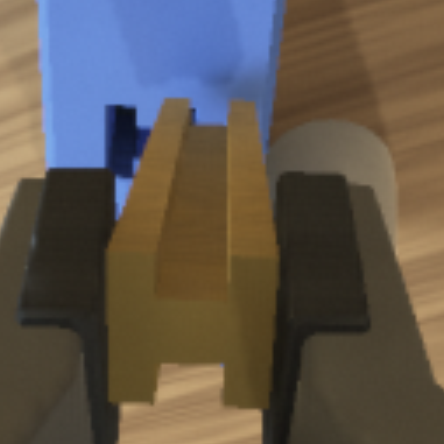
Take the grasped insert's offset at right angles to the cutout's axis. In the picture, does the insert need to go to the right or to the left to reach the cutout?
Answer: It needs to go to the left.
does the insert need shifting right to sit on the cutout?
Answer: no
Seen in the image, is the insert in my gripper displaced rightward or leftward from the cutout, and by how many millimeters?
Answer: Rightward, 9.3 mm
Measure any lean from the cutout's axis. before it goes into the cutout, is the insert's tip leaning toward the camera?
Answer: no
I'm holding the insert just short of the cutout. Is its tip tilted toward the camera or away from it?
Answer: Away from the camera.
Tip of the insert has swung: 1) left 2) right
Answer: 2
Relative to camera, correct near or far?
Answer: Far
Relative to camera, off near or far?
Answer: Near
